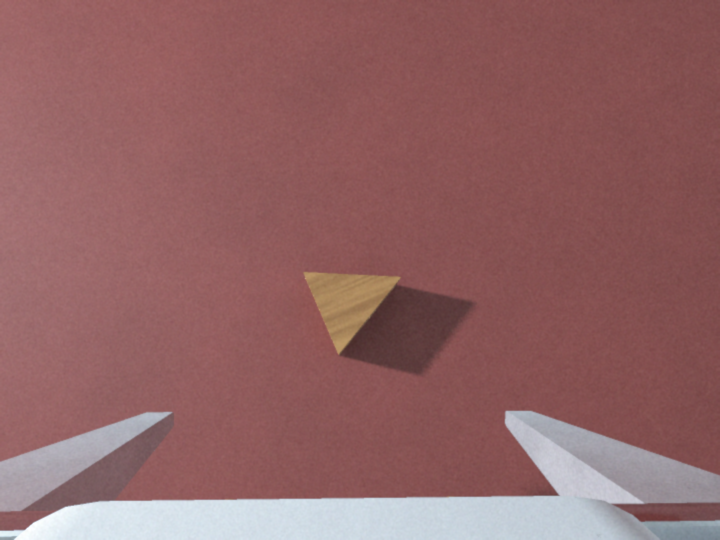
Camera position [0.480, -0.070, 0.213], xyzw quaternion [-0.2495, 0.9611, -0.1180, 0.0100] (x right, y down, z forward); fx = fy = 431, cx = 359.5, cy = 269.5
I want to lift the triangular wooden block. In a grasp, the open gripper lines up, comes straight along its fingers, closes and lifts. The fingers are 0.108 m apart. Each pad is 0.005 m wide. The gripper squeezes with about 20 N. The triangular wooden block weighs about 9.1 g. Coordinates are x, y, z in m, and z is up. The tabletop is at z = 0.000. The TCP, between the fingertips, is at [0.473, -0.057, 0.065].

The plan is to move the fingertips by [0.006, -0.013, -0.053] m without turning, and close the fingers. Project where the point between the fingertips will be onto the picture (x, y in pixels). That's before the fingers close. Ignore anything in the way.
[345, 372]

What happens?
The fingers miss it, and close on air.

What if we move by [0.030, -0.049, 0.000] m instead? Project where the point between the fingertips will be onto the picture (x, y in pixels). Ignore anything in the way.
[335, 248]

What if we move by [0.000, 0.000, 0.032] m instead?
[341, 431]

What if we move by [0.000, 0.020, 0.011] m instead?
[308, 484]

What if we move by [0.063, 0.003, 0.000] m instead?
[174, 331]
